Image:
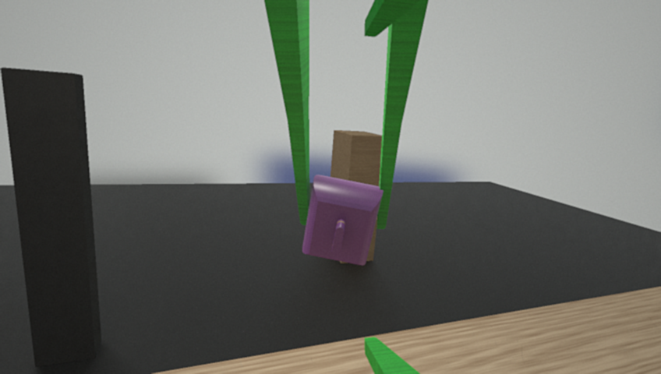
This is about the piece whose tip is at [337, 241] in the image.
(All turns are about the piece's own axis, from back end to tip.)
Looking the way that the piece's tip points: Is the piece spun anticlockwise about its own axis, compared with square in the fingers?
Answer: yes
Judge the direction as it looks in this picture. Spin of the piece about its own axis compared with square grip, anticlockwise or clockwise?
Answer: clockwise
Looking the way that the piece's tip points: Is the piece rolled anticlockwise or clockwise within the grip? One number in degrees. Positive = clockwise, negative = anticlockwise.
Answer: -9
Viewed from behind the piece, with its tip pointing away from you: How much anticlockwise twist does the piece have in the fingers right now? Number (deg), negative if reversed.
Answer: 9
